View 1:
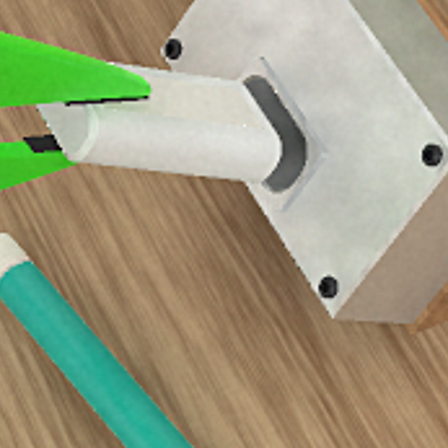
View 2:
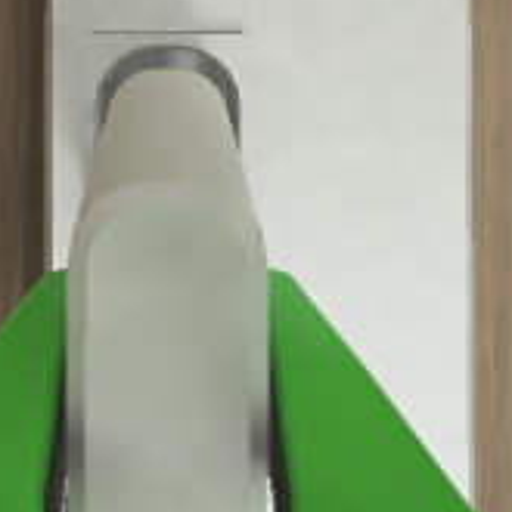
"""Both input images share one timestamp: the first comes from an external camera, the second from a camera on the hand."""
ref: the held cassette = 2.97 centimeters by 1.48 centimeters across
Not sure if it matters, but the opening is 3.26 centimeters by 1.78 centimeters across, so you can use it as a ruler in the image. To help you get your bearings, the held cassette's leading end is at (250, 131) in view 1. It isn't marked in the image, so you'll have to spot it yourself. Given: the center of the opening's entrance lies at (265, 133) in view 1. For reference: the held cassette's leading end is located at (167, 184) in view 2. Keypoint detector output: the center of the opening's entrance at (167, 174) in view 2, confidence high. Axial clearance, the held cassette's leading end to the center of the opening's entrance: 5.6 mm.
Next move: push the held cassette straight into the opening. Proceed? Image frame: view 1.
Yes. It's lined up and straight, so slide it straight in.
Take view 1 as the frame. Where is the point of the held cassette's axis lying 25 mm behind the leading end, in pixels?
(178, 122)
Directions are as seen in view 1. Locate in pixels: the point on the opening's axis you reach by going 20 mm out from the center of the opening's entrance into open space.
(209, 126)
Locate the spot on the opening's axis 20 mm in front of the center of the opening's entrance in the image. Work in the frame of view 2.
(167, 213)
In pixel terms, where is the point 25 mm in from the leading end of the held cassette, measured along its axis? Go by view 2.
(167, 240)
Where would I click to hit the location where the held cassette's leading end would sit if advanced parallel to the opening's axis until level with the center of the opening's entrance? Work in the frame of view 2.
(167, 174)
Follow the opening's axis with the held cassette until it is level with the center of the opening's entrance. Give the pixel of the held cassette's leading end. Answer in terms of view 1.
(265, 133)
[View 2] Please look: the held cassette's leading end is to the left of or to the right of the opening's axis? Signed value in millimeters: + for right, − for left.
0.0
